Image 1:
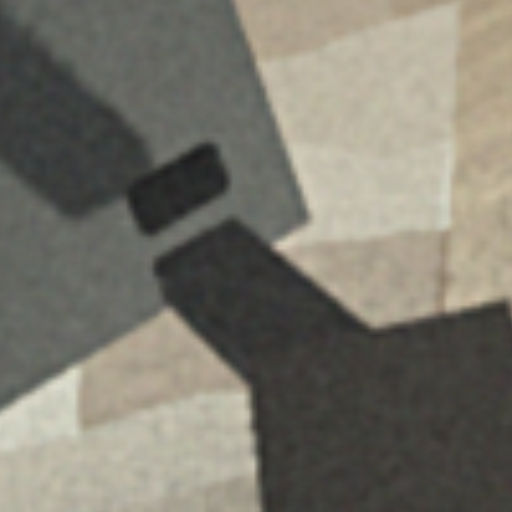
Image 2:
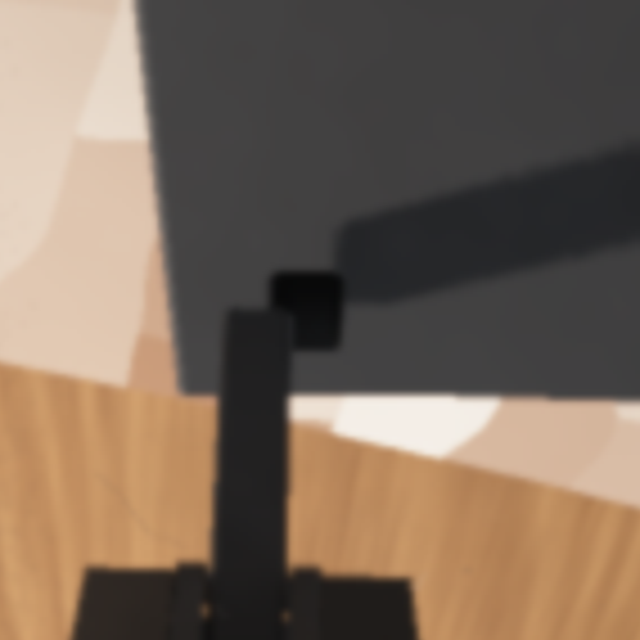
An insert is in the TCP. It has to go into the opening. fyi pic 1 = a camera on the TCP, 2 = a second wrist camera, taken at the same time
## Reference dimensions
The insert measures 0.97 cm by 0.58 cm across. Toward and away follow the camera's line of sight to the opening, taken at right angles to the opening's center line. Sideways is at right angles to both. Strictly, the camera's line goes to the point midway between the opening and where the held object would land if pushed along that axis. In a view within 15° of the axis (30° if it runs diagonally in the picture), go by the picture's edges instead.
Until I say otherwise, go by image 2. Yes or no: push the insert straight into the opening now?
No. Roll the insert 3.4° anticlockwise, as seen from its rear end. Move the insert 4 mm to the right and 2 mm further from the camera. Then slide it straight in.

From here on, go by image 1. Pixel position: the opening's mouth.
(178, 189)

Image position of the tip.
(202, 261)

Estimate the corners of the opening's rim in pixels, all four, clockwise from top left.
(120, 189), (213, 135), (233, 188), (143, 242)

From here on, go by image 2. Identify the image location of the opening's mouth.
(306, 312)

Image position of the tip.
(256, 347)

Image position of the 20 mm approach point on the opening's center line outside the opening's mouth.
(303, 493)

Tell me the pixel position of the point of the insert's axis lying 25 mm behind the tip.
(247, 596)

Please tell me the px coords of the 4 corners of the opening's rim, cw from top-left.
(267, 270), (344, 270), (343, 352), (270, 351)

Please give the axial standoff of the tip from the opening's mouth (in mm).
6 mm

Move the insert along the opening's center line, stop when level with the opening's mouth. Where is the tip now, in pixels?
(258, 295)

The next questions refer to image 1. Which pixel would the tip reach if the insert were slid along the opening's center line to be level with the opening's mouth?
(172, 233)

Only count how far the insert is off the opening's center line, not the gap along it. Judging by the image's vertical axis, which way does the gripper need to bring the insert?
Up
